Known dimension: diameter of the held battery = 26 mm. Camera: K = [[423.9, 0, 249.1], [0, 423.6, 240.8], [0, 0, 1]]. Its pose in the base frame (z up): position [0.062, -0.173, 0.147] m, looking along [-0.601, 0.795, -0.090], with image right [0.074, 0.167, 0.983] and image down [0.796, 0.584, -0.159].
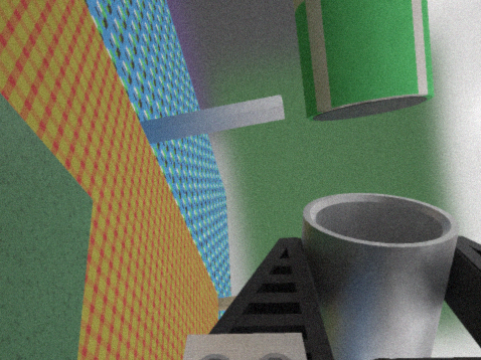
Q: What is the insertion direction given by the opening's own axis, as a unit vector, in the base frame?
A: [0.48, 0.86, -0.18]
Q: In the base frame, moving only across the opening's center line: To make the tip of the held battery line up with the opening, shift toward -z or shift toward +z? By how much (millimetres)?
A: +z, 3.0 mm
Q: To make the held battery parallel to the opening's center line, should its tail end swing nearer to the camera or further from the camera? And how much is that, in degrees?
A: nearer, 13°
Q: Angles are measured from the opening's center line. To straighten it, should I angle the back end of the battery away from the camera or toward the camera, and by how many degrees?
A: Toward the camera, 13 degrees
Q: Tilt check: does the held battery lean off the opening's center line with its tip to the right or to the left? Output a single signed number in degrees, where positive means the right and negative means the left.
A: 12
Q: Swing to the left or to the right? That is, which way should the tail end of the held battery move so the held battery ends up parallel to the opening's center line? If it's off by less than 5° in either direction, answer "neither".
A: right
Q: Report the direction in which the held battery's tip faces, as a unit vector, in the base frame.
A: [0.70, 0.71, -0.03]
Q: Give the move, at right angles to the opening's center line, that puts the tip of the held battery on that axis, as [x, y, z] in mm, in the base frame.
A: [6.2, -2.8, 3.0]
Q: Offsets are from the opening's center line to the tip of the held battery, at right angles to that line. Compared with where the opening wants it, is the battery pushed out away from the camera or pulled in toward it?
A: Pushed out
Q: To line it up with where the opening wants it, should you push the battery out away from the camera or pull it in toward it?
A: Pull in
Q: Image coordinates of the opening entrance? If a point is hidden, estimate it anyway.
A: [377, 215]
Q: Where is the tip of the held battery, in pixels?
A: [368, 110]
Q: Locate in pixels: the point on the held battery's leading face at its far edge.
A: [371, 115]
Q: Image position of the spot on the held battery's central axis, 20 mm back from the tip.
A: [358, 11]
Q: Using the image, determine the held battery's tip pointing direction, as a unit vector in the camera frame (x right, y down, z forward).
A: [0.14, 0.98, 0.15]
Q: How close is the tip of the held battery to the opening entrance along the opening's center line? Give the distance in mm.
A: 21.4 mm
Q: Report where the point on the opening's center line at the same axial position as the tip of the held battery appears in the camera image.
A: [391, 114]
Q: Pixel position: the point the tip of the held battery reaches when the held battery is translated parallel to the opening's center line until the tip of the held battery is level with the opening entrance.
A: [357, 205]
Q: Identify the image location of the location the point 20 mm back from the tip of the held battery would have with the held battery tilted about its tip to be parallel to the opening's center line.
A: [379, 3]
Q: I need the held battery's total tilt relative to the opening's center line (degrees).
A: 17°
